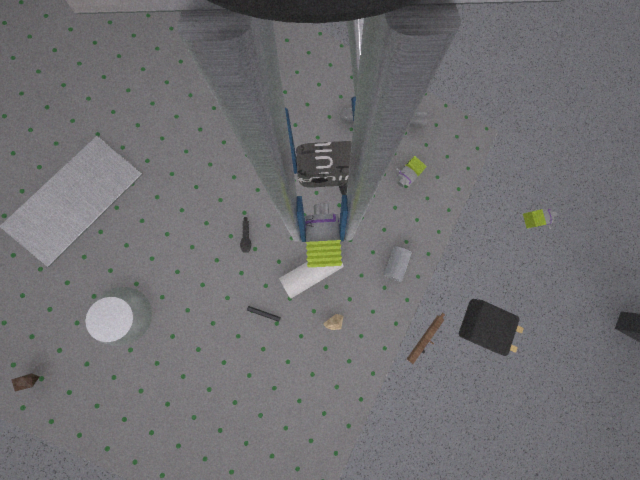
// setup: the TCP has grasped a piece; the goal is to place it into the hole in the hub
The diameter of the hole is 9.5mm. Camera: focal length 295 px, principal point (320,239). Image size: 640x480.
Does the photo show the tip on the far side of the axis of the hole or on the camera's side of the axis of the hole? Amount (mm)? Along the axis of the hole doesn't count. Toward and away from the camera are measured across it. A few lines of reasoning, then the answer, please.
Tip at (321,205), hole at (319,180)
Gap along the axis ≈ 13.8 mm
Pushed straight in, it lands at (319,180)
Its miss has a component of 0.0 px away from the camera
Scale that way ≈ 0.5 px/mm
Offset = 0.0 / 0.5 = 0.0 mm
Answer: 0.0 mm
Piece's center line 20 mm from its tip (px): (323,241)
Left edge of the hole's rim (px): (311,181)
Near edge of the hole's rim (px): (319,178)
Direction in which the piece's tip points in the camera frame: [-0.06, -1.00, 0.07]
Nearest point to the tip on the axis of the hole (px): (321,205)
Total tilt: 1 deg
